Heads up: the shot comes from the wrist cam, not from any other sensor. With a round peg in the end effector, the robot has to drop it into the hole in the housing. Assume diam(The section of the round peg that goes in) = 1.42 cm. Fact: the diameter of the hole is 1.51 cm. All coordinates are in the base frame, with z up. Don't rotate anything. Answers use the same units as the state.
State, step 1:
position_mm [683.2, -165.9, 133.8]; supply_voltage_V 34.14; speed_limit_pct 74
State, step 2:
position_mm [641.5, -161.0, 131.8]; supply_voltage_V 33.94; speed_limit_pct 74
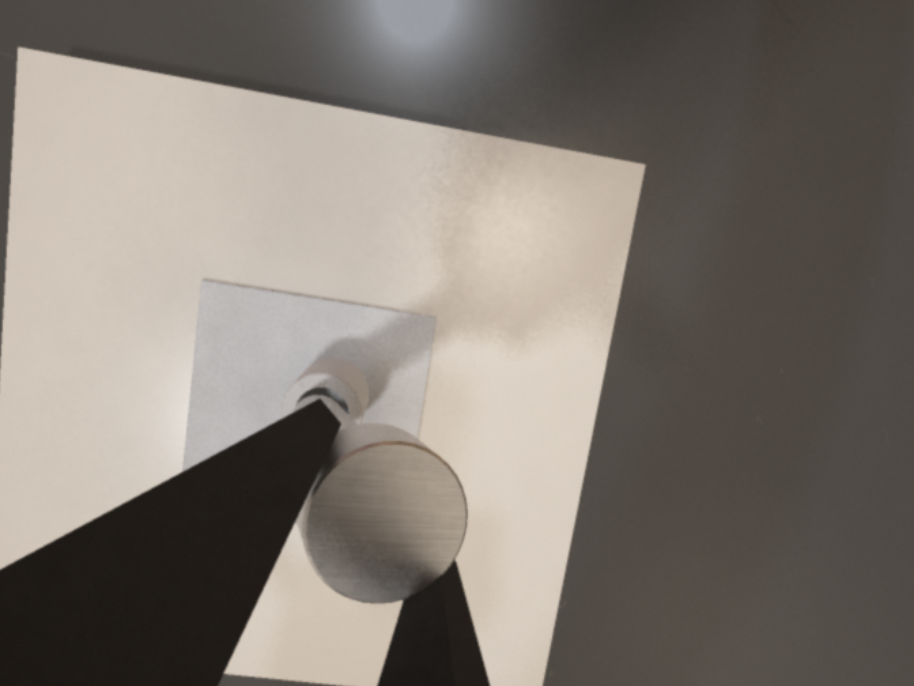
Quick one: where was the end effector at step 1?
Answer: [683.2, -165.9, 133.8]
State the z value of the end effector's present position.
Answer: 131.8 mm
